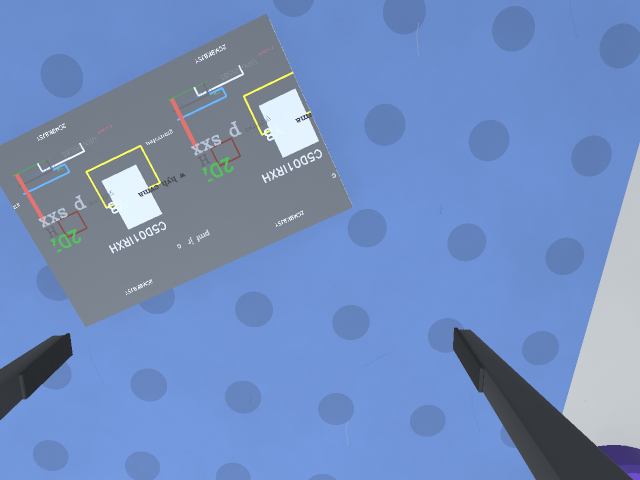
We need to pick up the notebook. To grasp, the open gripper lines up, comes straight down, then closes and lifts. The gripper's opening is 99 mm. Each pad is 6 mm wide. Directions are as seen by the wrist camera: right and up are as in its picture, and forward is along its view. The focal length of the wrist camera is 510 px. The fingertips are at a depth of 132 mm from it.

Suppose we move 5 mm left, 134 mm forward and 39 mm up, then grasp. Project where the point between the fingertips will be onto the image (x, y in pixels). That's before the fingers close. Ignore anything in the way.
[282, 215]

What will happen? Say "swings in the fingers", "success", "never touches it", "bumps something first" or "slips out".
bumps something first
